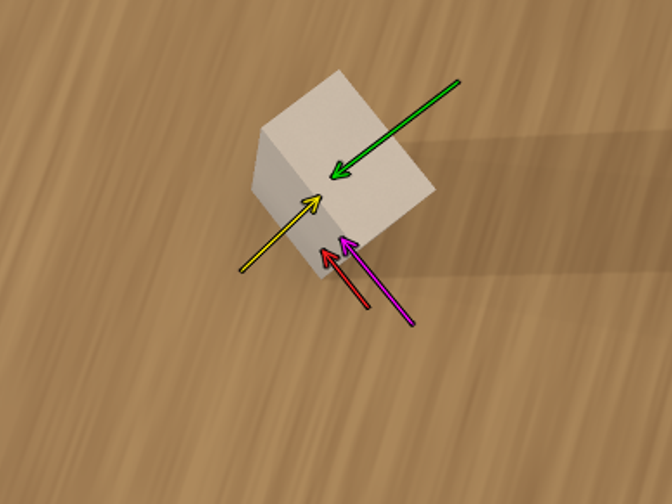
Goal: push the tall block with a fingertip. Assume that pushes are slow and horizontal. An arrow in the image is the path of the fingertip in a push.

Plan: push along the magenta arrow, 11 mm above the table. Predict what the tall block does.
It slides along with almost no turn.
